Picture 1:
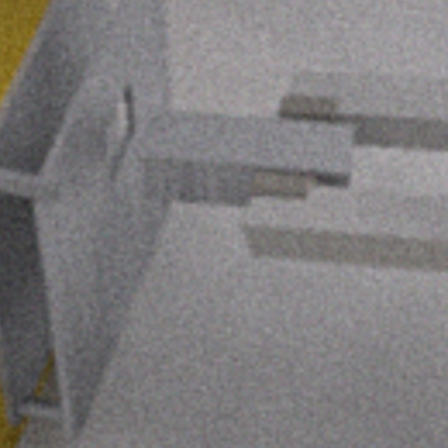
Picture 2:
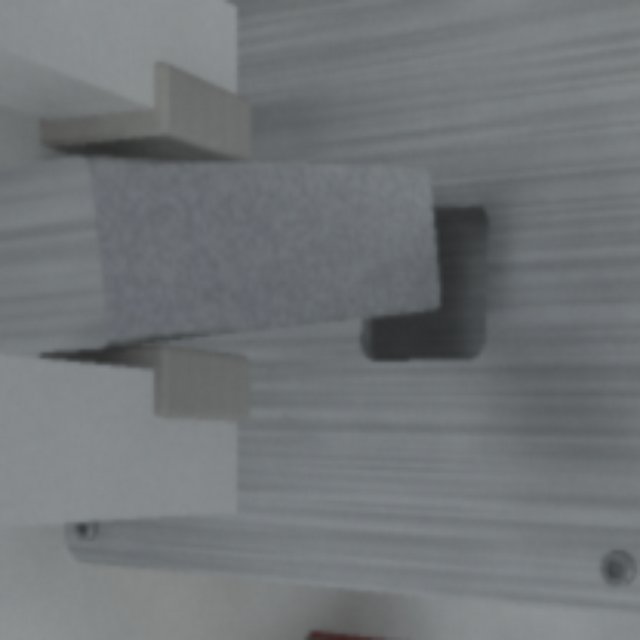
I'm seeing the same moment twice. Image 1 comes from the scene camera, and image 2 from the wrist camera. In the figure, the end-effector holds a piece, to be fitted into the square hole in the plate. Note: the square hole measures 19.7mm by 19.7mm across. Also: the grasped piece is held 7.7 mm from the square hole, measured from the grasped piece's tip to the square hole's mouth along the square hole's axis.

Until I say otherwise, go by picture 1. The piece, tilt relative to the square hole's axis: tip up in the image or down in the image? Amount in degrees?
6° down

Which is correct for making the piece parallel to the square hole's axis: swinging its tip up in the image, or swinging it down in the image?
Up

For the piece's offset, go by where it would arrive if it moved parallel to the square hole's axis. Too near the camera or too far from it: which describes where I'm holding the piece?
Too near the camera.

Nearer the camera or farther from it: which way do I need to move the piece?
Farther from it.

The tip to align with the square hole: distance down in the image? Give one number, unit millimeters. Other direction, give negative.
-4.0

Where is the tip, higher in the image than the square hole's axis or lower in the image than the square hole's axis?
Lower

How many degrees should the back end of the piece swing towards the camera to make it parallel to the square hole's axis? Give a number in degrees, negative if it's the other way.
6

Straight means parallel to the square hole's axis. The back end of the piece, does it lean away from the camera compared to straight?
Yes

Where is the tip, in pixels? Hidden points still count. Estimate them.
(145, 153)

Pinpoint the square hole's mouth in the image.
(120, 132)

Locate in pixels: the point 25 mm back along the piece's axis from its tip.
(243, 161)

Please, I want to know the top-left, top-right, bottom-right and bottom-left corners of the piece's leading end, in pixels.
(148, 105), (151, 149), (141, 201), (138, 157)

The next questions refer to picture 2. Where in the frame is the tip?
(379, 244)

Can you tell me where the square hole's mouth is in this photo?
(422, 283)

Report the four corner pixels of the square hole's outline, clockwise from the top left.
(363, 211), (489, 201), (485, 360), (360, 361)

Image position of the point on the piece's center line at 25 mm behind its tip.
(239, 250)

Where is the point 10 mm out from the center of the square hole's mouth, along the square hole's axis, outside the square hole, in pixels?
(375, 275)

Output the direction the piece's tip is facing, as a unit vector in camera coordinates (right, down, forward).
[0.55, -0.15, 0.82]

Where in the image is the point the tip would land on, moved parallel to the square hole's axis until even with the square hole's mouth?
(415, 252)

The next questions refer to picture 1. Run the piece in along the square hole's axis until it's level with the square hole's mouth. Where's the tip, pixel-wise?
(116, 147)

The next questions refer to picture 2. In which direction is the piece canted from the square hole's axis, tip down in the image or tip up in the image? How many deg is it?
9° up

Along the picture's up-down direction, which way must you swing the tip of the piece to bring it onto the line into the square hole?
Downward
